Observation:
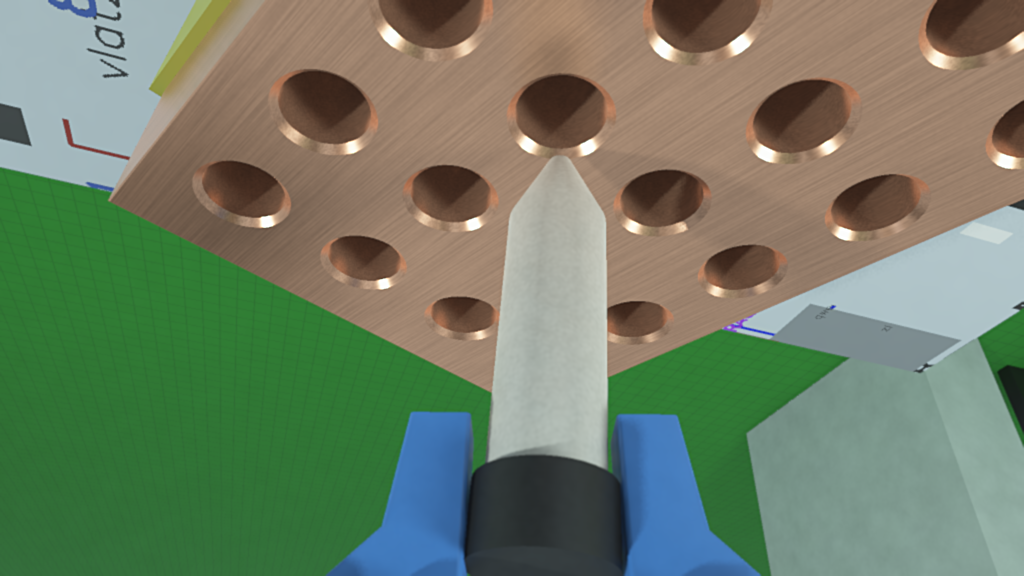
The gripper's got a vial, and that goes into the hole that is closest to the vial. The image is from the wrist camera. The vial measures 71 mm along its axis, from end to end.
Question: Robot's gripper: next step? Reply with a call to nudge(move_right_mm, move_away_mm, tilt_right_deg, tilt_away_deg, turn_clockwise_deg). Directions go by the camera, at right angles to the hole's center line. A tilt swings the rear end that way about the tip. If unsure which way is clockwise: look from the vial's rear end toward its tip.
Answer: nudge(0.3, -5.0, 2, 0, 0)
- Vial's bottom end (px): (560, 163)
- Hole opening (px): (561, 119)
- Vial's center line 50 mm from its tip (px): (548, 416)
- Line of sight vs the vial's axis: 43°
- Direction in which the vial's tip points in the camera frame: [0.07, -0.80, 0.60]
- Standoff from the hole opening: 6.1 mm
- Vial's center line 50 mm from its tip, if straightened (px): (562, 416)
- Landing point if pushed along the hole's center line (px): (559, 140)
